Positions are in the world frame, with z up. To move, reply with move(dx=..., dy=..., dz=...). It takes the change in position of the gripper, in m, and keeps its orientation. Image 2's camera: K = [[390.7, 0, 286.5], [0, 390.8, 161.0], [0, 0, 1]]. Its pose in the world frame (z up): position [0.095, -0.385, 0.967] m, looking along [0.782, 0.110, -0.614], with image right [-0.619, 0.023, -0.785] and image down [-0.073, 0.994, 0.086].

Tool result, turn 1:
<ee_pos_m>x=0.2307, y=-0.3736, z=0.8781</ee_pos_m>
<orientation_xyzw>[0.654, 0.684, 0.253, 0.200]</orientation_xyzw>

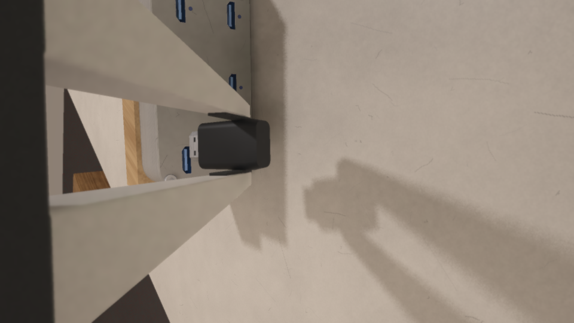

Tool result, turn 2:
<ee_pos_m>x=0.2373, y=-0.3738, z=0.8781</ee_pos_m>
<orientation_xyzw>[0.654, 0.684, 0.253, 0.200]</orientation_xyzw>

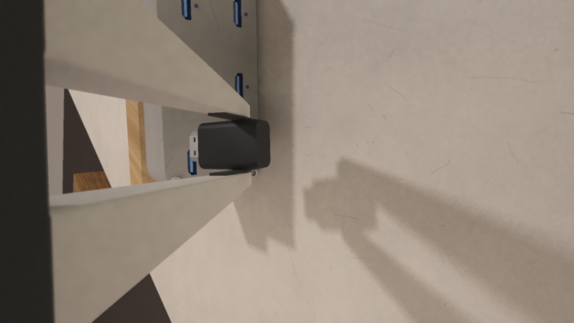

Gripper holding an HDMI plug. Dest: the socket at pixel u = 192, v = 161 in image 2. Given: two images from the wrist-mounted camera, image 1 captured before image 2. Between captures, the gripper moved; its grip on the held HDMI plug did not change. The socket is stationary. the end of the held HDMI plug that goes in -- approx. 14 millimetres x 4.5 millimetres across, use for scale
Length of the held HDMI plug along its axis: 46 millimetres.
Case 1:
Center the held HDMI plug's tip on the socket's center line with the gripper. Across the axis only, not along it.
move(dx=0.0002, dy=0.0088, dz=-0.0052)
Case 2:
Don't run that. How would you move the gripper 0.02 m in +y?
move(dx=0.0000, dy=0.0200, dz=0.0000)
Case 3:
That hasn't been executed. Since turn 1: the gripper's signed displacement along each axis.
x=0.0066, y=-0.0002, z=0.0000
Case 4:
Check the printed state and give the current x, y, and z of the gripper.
x=0.2373, y=-0.3738, z=0.8781
